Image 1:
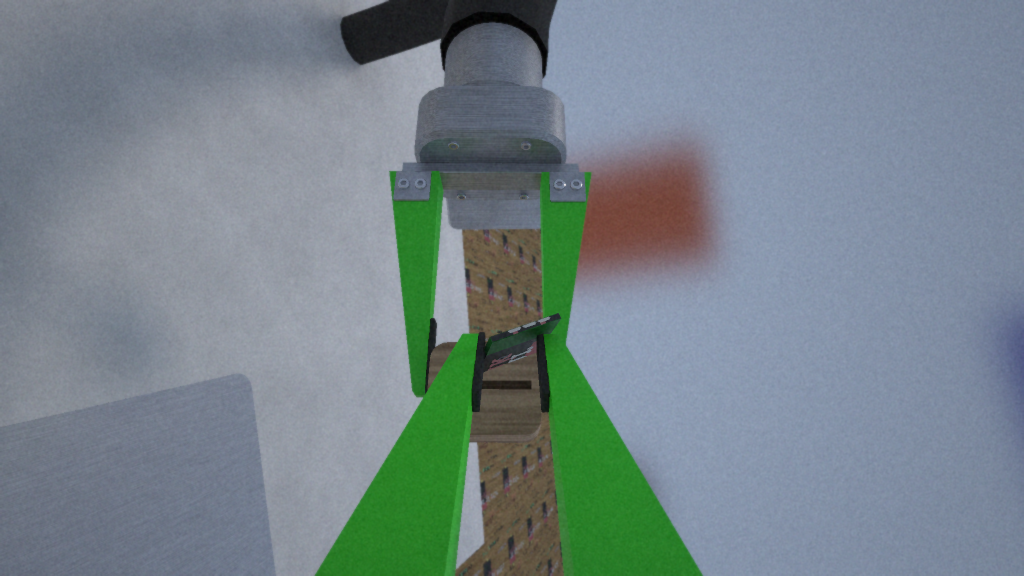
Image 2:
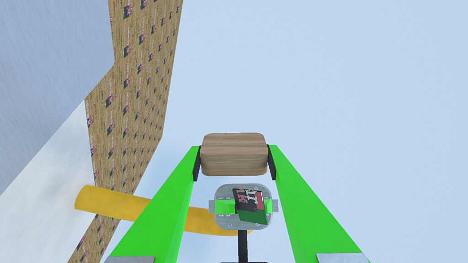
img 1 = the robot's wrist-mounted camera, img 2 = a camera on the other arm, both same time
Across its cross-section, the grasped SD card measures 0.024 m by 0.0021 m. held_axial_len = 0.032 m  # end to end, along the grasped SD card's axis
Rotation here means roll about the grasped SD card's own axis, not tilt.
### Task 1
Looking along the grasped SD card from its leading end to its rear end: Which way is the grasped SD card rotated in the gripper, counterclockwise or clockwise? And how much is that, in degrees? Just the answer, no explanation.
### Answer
Clockwise, 24.4 deg
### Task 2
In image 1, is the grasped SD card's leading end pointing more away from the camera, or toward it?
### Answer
Away
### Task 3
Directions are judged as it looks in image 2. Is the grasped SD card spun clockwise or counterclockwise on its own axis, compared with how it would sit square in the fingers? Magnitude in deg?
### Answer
Clockwise, 24.4 deg
